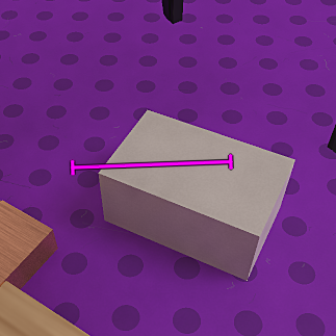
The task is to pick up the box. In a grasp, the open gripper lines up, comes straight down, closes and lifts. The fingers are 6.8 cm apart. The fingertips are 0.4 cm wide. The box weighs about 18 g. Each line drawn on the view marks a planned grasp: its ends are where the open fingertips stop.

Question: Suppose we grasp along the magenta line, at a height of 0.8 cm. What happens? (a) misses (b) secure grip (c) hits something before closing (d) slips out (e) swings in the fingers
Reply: d
